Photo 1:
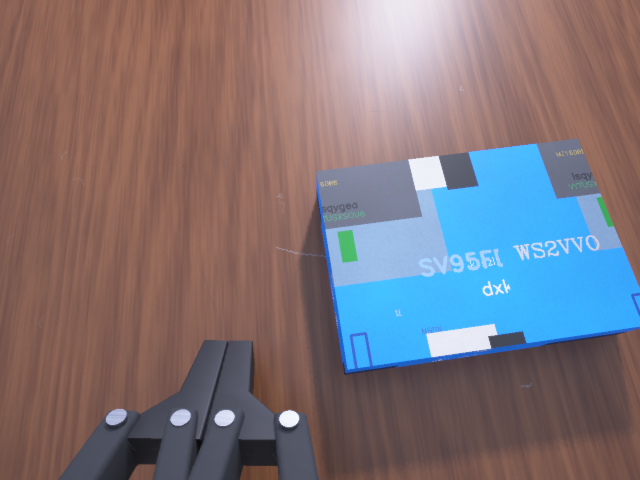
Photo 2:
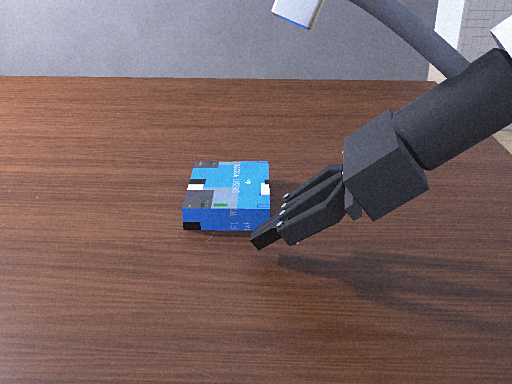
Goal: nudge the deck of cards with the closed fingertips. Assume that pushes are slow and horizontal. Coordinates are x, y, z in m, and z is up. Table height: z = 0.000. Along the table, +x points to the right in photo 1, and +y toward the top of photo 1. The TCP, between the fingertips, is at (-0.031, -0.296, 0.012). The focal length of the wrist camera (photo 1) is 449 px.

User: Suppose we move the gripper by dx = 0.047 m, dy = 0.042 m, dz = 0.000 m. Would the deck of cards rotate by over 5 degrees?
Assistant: Yes.

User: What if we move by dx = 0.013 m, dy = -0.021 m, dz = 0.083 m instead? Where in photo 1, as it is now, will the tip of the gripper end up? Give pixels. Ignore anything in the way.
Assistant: (194, 454)

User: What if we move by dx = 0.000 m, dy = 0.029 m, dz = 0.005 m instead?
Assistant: (233, 255)

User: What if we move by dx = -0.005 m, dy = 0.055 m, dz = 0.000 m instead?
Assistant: (227, 189)

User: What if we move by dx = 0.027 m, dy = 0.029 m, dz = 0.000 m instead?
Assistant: (318, 259)
